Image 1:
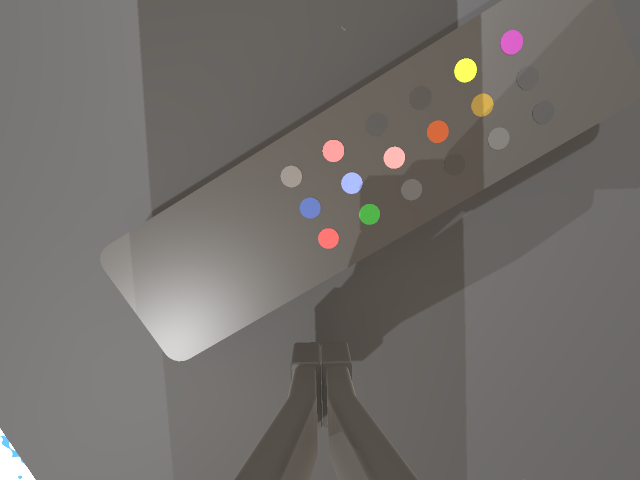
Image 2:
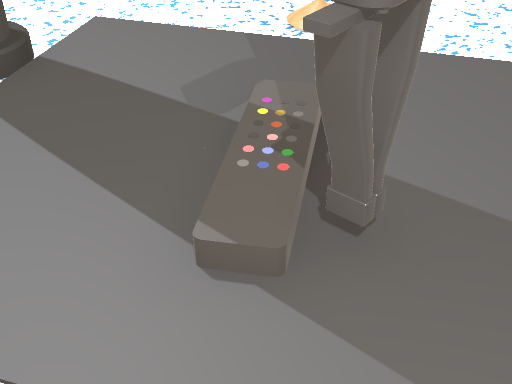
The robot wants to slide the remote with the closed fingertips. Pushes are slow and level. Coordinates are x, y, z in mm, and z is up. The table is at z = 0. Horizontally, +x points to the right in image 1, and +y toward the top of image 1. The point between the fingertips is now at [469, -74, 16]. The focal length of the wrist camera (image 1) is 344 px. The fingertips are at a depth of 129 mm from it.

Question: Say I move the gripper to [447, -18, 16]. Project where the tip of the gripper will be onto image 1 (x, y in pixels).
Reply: [256, 225]

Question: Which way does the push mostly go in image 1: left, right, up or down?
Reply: up

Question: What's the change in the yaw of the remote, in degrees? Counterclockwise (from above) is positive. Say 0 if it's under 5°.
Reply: -22
